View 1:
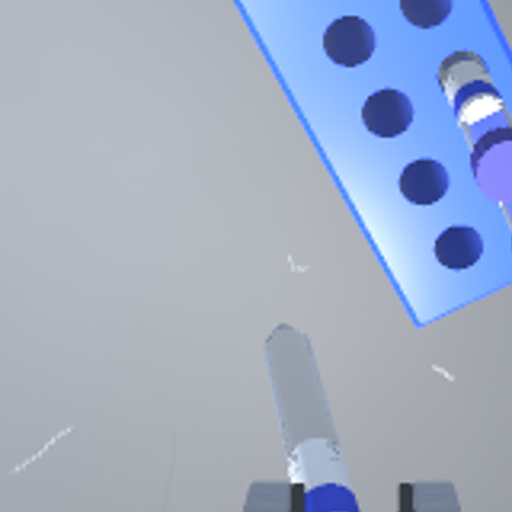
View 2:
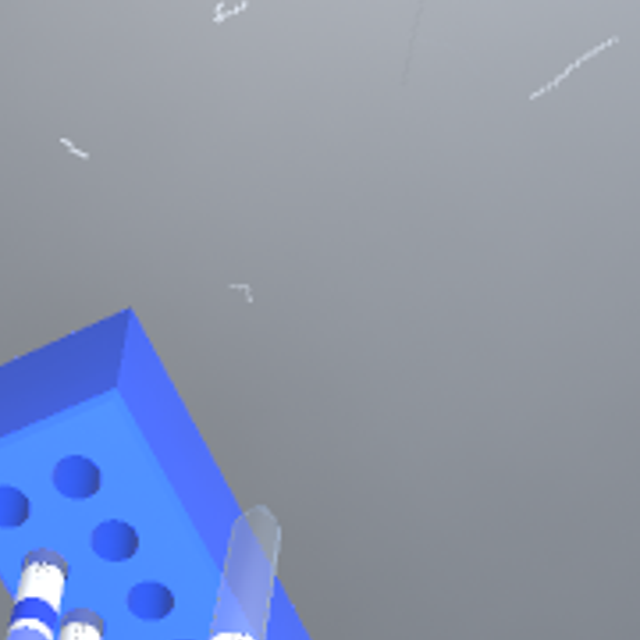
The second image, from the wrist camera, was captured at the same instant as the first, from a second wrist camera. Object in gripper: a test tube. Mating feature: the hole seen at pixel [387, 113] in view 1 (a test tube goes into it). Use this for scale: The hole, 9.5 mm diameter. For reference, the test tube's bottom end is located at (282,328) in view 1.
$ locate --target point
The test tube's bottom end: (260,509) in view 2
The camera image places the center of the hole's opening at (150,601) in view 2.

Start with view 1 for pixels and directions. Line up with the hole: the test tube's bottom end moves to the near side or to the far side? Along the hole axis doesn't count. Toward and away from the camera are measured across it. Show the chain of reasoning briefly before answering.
View 1: tip at (282,328), hole at (387,113)
View 2: tip at (260,509), hole at (150,601)
Let g be the gap along the axis, d the offset away from view 1's camera, and s the offset to the right in view 1
s ≈ -23.3 mm
In view 1 it looks 31.7 mm out along the axis: 0.34 g + 0.93 d + 0.14 s = 31.7
In view 2 it looks -17.5 mm out along the axis: 0.57 g - 0.81 d + 0.15 s = -17.5
Solving: g = 19.0 mm, d = 30.7 mm
Answer: near side

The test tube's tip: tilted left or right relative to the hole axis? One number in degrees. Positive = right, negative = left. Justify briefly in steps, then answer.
Tip at (282,328)
50 mm back along its center line: (324,493)
If it were straight, that would be at (287,497)
The difference has a component of 37.1 px right
At about 7.08 px/mm, that's 37.1 / 7.08 = 5.2 mm
Its tail end leans asin(5.2 / 50) = 6° that way, so its tip points left
Answer: -6
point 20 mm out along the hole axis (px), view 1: (398,153)
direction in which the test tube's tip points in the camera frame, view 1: [-0.17, -0.31, 0.94]
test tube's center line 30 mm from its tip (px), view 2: (242,609)
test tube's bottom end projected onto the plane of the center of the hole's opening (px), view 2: (259,456)
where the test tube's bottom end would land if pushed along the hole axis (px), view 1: (281,279)
